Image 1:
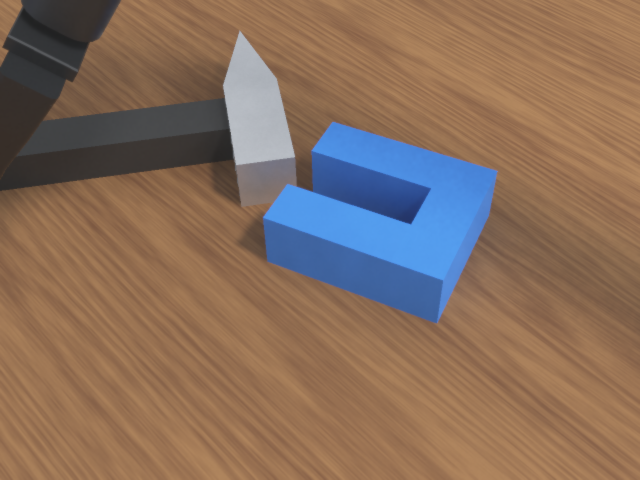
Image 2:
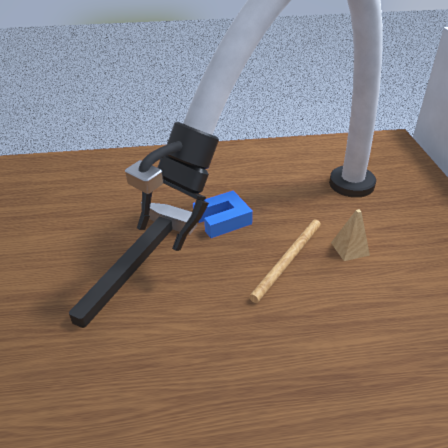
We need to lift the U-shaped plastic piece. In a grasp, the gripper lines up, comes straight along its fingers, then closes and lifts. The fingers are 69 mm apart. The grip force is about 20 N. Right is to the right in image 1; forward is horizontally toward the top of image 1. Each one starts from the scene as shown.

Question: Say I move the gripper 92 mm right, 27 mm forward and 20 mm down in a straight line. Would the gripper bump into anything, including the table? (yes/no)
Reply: no

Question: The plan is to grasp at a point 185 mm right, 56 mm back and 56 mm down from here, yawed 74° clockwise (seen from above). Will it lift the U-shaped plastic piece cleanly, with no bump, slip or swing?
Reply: No.

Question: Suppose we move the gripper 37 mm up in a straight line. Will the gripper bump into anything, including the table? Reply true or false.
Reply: false

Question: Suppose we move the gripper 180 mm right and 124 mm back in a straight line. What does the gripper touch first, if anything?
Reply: Nothing
